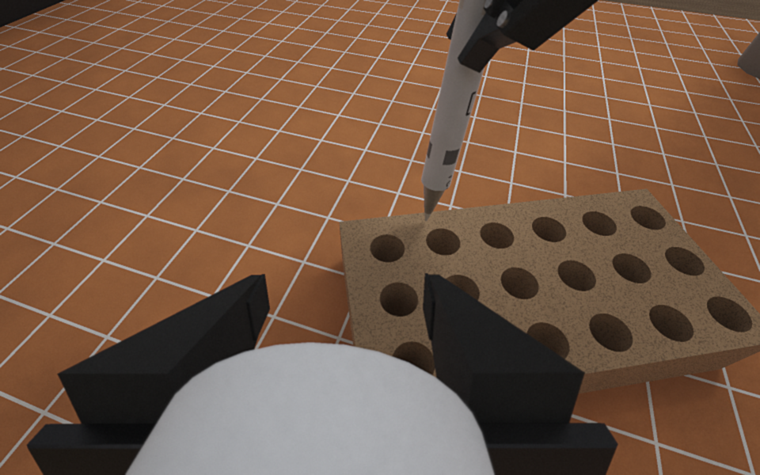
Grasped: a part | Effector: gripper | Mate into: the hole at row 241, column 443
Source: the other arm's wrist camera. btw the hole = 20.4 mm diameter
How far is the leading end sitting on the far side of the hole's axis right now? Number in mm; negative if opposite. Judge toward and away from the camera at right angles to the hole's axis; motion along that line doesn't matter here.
11
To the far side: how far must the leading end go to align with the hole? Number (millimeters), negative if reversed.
-11
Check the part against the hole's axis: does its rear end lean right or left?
right
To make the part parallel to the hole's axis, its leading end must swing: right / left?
right
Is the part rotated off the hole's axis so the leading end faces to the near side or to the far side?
near side
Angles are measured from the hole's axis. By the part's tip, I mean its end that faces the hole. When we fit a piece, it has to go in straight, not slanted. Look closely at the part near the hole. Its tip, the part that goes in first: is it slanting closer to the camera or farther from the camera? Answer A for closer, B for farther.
A
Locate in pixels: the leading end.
[426, 220]
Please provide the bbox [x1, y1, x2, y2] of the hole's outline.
[426, 228, 460, 255]
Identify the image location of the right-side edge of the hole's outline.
[460, 245]
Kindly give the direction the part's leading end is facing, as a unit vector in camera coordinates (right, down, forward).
[-0.07, 0.69, 0.72]
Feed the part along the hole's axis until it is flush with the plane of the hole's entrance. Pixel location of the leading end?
[425, 223]
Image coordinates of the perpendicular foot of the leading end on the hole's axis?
[443, 238]
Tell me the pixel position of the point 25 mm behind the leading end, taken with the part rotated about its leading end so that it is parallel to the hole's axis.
[431, 191]
